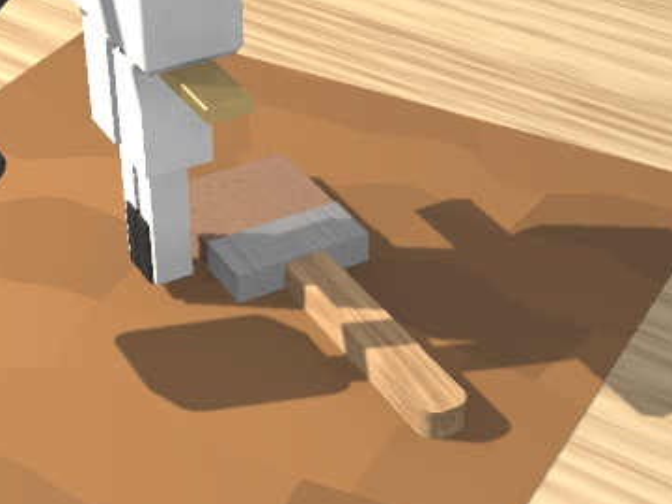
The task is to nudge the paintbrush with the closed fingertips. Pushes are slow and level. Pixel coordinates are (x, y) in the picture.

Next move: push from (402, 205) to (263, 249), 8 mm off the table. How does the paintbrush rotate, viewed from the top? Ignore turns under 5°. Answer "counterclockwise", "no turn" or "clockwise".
counterclockwise

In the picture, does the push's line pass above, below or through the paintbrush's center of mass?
Above it

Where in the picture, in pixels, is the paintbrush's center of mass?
(298, 261)
